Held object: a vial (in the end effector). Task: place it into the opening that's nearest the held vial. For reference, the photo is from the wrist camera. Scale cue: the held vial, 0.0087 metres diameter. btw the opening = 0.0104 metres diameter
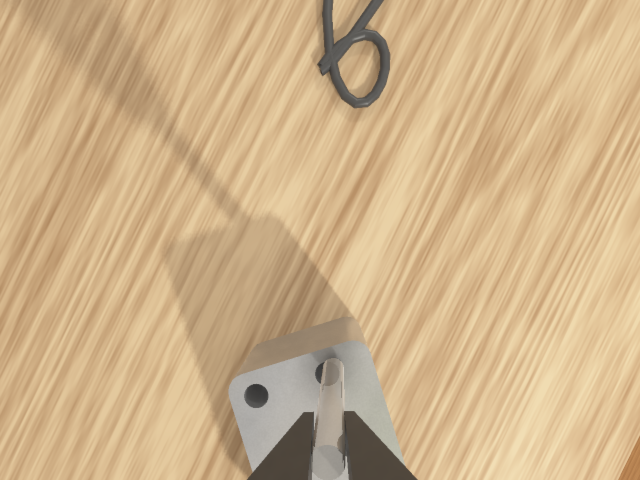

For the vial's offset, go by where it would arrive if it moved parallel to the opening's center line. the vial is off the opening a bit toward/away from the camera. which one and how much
toward, 3.5 mm
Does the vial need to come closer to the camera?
No.
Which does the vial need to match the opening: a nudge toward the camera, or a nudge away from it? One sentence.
It needs a nudge away from the camera.
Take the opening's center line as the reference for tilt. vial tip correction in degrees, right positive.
-3
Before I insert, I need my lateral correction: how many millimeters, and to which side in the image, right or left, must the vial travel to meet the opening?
2.7 mm, left
